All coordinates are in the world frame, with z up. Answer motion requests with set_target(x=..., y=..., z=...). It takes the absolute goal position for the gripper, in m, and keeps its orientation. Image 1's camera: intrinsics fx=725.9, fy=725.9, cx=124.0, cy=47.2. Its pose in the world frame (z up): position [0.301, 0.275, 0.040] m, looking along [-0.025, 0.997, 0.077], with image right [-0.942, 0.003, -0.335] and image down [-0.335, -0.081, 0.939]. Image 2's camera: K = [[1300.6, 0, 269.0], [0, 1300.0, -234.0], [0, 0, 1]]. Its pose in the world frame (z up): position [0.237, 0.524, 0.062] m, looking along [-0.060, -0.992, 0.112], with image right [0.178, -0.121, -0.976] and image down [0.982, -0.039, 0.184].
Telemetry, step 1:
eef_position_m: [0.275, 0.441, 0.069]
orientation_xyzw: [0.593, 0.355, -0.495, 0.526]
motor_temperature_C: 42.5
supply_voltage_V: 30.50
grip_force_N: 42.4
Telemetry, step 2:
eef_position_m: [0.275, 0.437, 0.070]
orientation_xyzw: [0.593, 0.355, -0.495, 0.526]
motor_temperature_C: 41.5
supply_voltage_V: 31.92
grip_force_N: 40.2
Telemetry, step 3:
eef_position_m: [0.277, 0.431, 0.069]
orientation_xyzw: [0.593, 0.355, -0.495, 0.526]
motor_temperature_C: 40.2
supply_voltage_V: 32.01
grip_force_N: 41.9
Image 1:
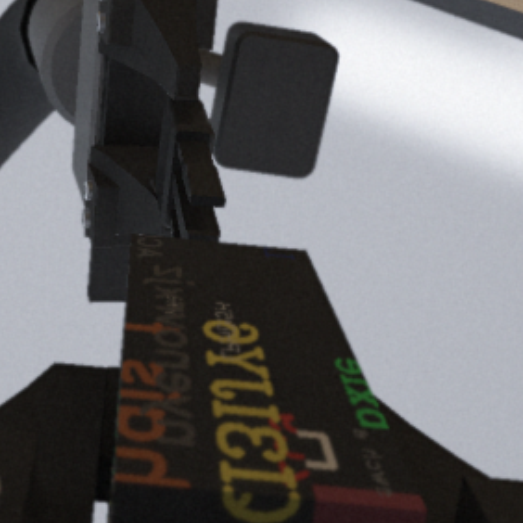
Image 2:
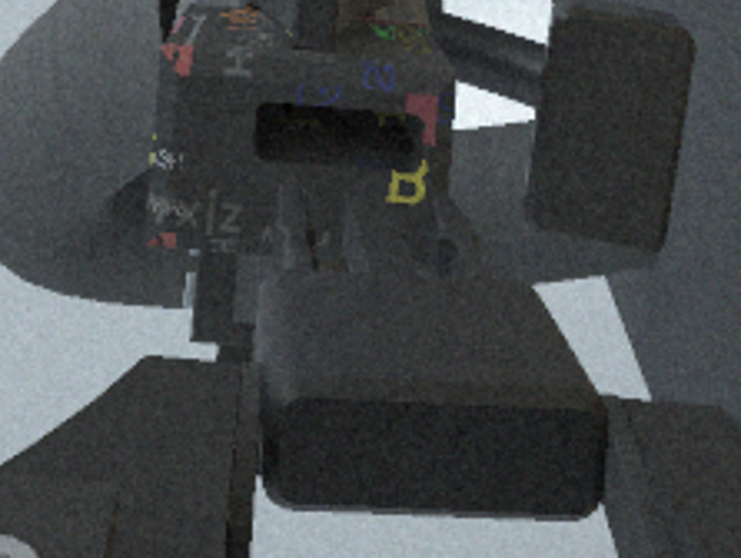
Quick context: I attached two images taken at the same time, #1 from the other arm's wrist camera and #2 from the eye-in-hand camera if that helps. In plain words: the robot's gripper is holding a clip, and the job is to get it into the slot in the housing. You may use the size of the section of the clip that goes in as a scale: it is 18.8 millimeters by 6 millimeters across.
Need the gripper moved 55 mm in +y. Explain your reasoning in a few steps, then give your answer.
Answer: Now at [0.277, 0.431, 0.069]
Move by [0.000, 0.055, 0.000]
x: 0.277 + 0.000 = 0.277
y: 0.431 + 0.055 = 0.486
z: 0.069 + 0.000 = 0.069
Answer: set_target(x=0.277, y=0.486, z=0.069)
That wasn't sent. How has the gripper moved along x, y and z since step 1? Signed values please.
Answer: [0.002, -0.010, 0.000]
